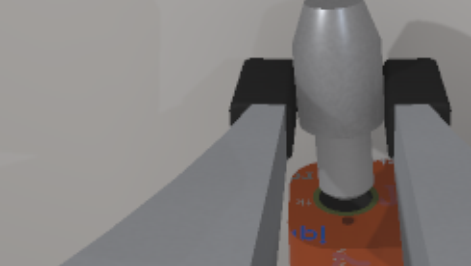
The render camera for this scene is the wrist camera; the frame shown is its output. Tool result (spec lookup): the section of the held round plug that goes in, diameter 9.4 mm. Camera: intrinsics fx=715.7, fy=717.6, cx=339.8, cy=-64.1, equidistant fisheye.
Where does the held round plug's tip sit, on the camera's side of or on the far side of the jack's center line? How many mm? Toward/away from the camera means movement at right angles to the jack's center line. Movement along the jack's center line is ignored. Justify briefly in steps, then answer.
Tip at (346, 189), jack at (345, 196)
Gap along the axis ≈ 3.8 mm
Pushed straight in, it lands at (346, 206)
Its miss has a component of 10.0 px towards the camera
Scale that way ≈ 3.17 px/mm
Offset = 10.0 / 3.17 = 3.2 mm
So: 3.2 mm to the camera's side
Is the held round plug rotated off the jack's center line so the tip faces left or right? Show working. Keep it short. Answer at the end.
Tip at (346, 189)
30 mm back along its center line: (335, 27)
If it were straight, that would be at (347, 29)
The difference has a component of 12.2 px left
At about 6.36 px/mm, that's 12.2 / 6.36 = 1.9 mm
Its rear end leans asin(1.9 / 30) = 4° that way, so its tip points right
So: Right
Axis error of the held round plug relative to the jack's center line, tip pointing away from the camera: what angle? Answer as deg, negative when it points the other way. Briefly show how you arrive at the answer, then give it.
Tip at (346, 189)
30 mm back along its center line: (335, 27)
If it were straight, that would be at (347, 29)
The difference has a component of 2.1 px away from the camera
At about 2.3 px/mm, that's 2.1 / 2.3 = 0.9 mm
Its rear end leans asin(0.9 / 30) = 2° that way, so its tip points towards the camera
So: -2
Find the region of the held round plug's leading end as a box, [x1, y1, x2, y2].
[328, 179, 365, 199]
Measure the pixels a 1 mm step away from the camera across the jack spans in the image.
3.1
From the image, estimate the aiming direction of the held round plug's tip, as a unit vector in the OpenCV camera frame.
[0.06, 0.98, 0.21]
